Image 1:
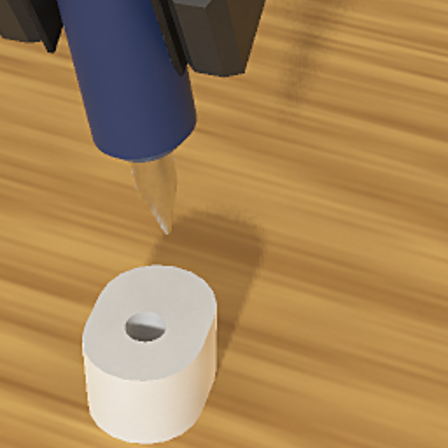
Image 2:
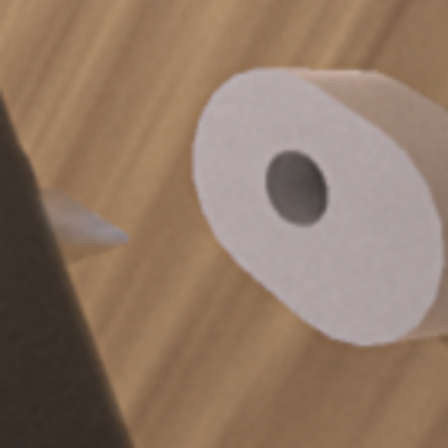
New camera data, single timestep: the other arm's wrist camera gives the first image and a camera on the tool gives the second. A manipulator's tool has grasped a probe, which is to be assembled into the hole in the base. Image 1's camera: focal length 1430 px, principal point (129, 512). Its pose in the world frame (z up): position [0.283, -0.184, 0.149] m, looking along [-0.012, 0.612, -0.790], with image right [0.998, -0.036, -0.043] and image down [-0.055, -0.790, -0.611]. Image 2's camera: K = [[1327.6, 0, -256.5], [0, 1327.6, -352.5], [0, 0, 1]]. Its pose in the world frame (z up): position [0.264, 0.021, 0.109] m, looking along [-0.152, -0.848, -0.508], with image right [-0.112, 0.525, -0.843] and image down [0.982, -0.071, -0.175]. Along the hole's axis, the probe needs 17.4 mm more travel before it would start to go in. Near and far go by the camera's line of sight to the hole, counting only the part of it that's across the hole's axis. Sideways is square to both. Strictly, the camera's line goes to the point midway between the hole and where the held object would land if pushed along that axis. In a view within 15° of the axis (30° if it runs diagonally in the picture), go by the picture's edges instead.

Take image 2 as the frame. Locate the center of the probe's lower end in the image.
(124, 238)

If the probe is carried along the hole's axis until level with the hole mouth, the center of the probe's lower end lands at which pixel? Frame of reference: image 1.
(170, 332)

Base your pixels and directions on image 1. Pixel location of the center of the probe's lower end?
(167, 232)

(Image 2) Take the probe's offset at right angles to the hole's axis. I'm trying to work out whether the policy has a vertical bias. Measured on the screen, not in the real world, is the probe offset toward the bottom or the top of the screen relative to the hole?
Bottom

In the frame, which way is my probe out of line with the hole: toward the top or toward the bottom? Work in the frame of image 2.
bottom

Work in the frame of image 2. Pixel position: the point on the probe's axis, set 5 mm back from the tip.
(78, 231)

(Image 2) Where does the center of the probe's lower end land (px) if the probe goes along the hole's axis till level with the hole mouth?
(279, 227)

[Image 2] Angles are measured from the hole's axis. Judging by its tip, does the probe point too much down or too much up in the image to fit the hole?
down

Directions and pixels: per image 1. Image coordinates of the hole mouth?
(145, 326)

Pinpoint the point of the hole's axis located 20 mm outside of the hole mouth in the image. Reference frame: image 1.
(140, 210)

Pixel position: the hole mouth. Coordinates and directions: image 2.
(296, 188)

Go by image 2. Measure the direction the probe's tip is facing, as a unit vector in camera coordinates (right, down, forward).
[0.79, 0.32, 0.52]

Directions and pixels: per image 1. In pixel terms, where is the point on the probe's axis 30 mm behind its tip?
(119, 15)

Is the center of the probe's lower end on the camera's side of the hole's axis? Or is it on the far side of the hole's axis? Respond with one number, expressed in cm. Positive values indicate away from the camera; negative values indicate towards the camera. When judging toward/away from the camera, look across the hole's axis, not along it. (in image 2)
+0.23

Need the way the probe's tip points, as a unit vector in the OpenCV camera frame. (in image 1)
[0.19, 0.63, 0.75]

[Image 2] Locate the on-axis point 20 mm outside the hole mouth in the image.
(116, 197)

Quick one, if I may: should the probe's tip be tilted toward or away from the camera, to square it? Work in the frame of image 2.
Toward

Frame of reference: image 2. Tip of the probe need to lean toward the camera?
Yes

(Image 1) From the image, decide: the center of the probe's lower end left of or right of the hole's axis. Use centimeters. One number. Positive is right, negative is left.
+0.33
